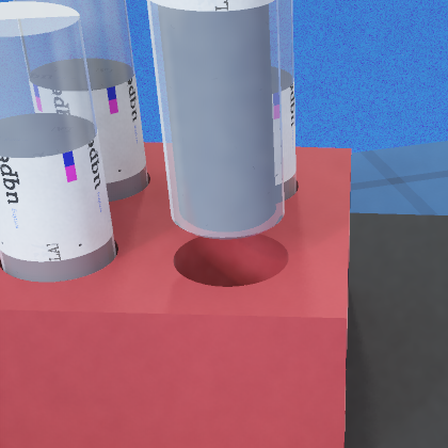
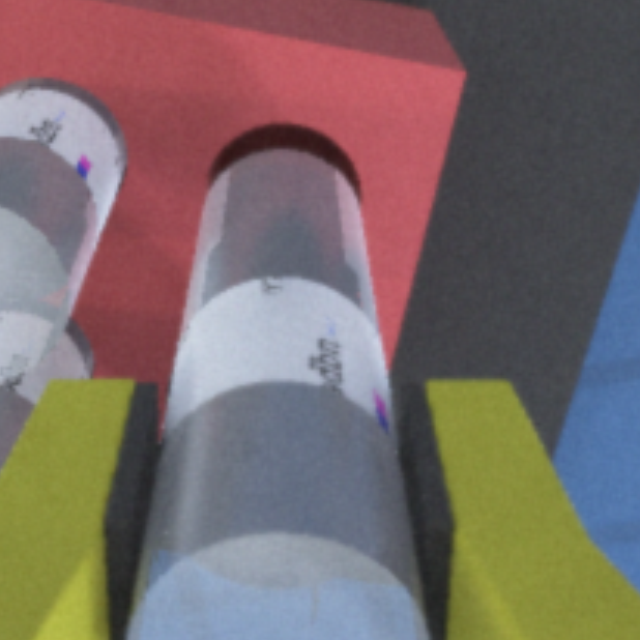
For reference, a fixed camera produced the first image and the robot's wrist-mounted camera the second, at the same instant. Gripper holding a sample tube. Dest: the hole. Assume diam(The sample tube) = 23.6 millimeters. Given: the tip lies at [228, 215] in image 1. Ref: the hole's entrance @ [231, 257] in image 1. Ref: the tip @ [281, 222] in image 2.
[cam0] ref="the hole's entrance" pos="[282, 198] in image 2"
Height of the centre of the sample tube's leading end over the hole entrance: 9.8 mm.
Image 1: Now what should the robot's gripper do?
It's lined up and straight, so guide it straight in.
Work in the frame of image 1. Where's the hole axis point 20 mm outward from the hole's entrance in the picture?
[225, 170]
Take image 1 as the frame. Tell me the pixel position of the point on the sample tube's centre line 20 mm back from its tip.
[222, 123]
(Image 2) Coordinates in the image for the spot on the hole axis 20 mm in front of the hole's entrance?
[282, 249]
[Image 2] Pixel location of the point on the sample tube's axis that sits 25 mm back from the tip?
[280, 296]
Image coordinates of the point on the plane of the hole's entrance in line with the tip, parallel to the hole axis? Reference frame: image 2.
[281, 198]
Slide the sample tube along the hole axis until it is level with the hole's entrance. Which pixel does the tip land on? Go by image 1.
[231, 257]
